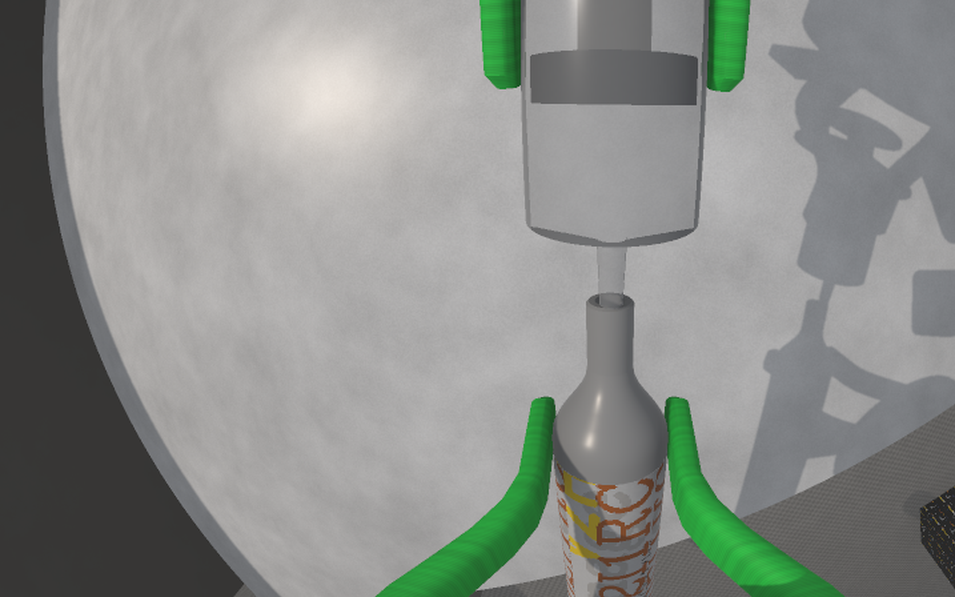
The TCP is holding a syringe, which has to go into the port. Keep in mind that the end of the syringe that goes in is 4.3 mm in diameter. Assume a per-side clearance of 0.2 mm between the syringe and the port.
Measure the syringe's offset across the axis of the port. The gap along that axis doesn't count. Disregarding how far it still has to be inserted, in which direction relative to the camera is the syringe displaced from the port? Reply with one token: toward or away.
toward
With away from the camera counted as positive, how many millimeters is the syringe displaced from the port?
-3 mm
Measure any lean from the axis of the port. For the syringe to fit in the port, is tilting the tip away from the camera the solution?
No
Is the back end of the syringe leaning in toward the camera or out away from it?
toward
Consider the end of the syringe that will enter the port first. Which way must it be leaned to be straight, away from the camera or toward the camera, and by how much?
Toward the camera, 6°
